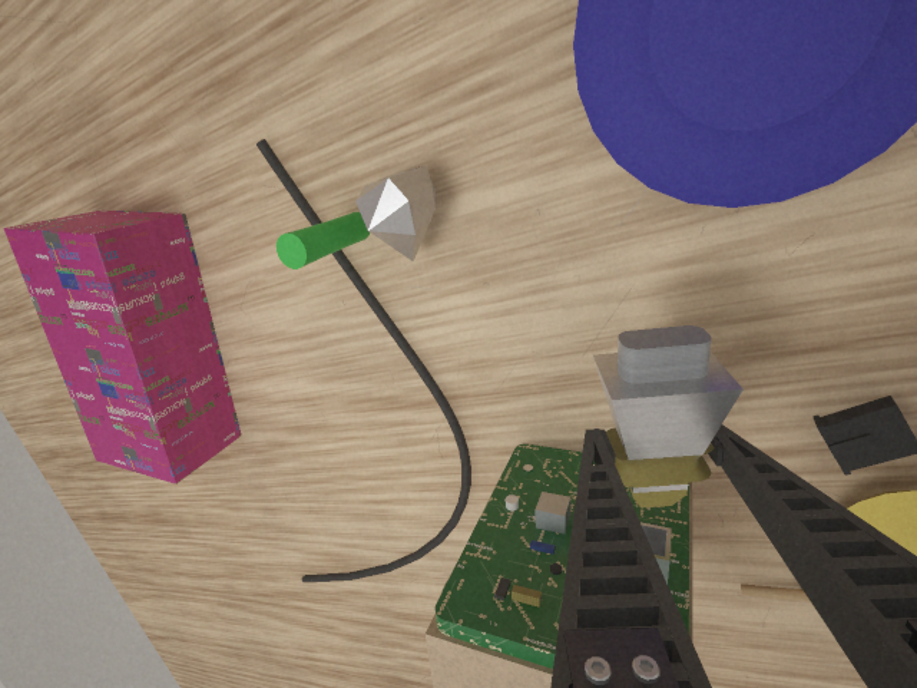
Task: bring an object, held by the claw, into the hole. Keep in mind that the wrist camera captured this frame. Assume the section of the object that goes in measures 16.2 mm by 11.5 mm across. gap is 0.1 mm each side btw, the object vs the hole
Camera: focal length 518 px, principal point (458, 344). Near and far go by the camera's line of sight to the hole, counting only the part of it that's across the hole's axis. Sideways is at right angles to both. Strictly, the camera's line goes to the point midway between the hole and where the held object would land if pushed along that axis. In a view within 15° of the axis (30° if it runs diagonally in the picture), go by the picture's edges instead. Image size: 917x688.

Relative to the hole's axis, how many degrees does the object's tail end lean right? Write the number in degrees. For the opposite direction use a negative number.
-1
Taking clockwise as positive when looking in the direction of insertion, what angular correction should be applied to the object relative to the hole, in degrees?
20°
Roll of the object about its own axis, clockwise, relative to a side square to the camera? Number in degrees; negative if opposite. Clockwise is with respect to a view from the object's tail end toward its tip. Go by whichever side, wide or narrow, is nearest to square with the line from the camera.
-19
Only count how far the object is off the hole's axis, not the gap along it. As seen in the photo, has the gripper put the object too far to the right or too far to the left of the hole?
It has put it too far to the right.
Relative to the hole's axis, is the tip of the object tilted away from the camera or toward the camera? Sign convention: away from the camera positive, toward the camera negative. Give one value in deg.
4
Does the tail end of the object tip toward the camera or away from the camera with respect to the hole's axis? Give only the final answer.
toward
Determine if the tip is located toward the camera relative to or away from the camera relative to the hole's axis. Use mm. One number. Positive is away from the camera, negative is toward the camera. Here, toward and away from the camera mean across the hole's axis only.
7.5
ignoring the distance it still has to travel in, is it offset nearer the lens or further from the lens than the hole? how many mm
further from the lens, 7.5 mm
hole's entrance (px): (638, 537)
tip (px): (653, 499)
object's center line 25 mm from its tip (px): (657, 436)
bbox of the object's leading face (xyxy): [635, 490, 671, 507]
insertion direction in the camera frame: [0.08, 0.92, 0.39]
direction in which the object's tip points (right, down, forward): [0.12, 0.89, 0.44]
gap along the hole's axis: 10.1 mm
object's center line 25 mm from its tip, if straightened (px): (658, 433)
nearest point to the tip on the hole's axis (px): (640, 512)
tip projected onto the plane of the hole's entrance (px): (651, 523)
